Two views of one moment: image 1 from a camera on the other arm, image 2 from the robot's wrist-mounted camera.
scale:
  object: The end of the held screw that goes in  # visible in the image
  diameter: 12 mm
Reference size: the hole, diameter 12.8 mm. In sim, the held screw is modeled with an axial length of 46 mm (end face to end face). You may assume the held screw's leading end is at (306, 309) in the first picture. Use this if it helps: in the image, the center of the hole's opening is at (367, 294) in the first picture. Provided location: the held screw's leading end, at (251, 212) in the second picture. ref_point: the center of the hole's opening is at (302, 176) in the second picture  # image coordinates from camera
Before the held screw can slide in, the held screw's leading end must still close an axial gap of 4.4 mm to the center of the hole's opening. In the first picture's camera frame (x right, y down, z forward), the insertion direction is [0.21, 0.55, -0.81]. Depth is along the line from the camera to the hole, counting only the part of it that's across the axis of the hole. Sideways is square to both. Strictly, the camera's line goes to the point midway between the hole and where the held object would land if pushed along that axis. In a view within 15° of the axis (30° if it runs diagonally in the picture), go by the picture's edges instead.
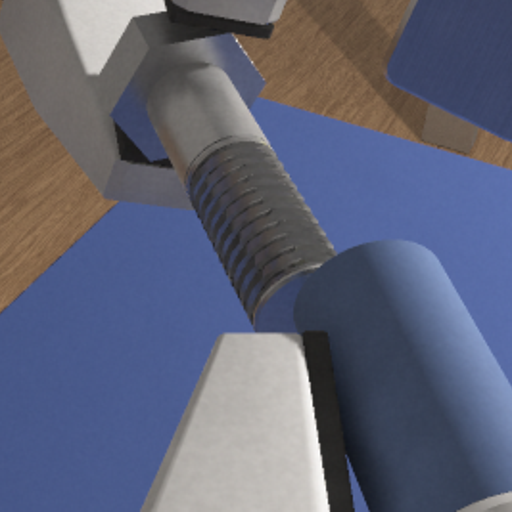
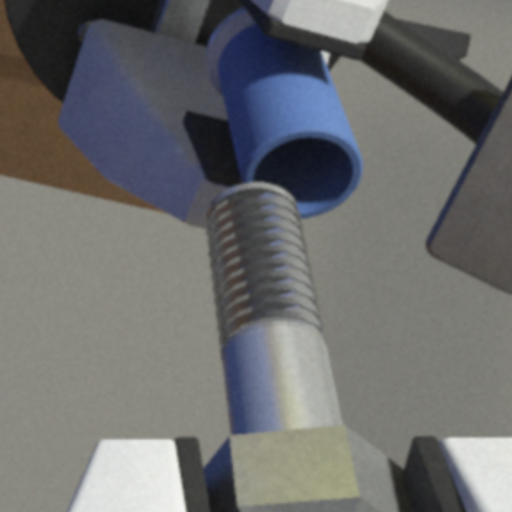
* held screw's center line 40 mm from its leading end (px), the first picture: (182, 86)
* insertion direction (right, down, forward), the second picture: [0.03, -0.62, 0.79]
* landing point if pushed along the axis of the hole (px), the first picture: (320, 342)
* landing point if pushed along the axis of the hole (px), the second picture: (246, 190)
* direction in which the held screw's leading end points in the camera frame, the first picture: [0.31, 0.54, -0.78]
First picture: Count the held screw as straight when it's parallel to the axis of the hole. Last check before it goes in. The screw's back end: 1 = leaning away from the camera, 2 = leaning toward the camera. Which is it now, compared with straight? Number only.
2
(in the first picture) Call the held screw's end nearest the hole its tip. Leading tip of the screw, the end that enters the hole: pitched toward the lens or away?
Away
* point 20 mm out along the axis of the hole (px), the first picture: (303, 163)
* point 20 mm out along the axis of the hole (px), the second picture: (335, 286)
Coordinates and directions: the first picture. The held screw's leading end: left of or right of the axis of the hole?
left
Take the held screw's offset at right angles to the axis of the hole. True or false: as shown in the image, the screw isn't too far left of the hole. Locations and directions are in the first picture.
False
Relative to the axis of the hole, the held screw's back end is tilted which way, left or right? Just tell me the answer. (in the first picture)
left
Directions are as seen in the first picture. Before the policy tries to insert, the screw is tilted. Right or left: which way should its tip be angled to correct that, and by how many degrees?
Left, 5.3 degrees
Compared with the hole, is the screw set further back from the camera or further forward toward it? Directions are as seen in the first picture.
Further back
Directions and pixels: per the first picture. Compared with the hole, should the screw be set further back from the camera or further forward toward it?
Further forward
